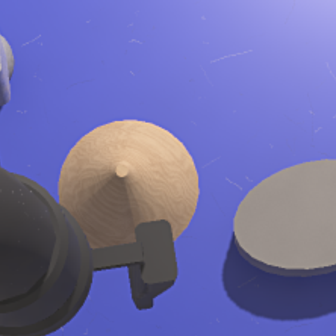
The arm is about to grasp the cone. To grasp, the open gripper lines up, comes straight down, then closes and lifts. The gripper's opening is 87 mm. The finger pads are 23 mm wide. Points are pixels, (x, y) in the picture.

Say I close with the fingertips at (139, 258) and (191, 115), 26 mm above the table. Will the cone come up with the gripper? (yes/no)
no
